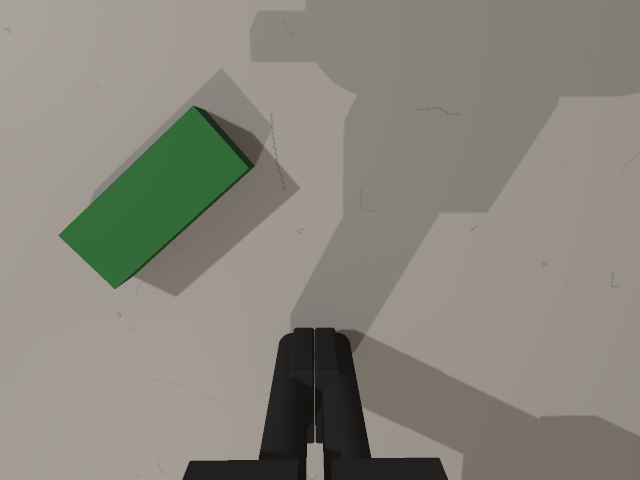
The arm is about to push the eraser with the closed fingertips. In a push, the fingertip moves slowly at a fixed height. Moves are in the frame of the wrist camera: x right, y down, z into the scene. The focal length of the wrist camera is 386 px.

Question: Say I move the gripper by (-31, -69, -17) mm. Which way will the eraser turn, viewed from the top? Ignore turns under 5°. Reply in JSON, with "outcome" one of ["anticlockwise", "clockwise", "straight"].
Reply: {"outcome": "anticlockwise"}

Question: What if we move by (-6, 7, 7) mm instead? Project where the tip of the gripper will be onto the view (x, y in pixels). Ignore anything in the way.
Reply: (298, 370)

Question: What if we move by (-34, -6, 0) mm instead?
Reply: (216, 340)
